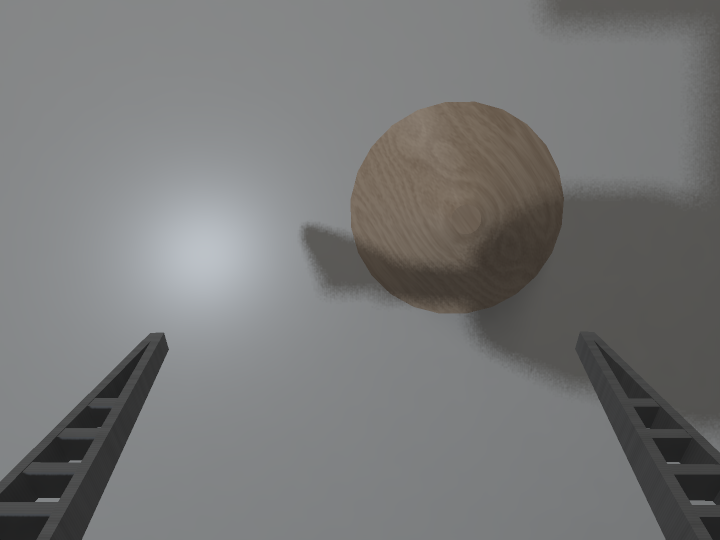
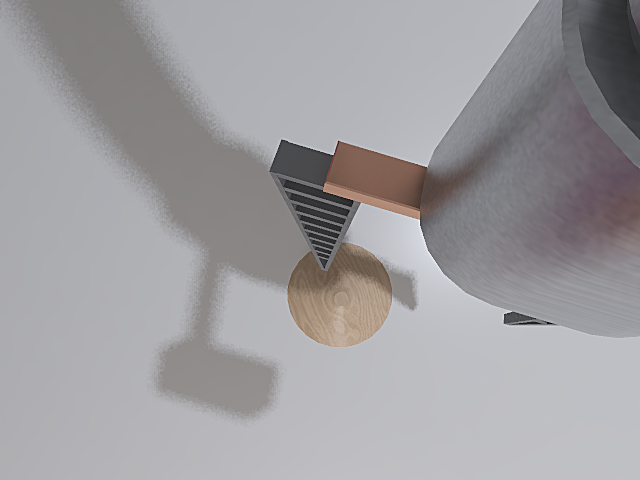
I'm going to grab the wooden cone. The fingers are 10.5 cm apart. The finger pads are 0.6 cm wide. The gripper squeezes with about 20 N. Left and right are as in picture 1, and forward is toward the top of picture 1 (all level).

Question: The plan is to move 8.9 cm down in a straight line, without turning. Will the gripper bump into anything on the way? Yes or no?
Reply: Yes
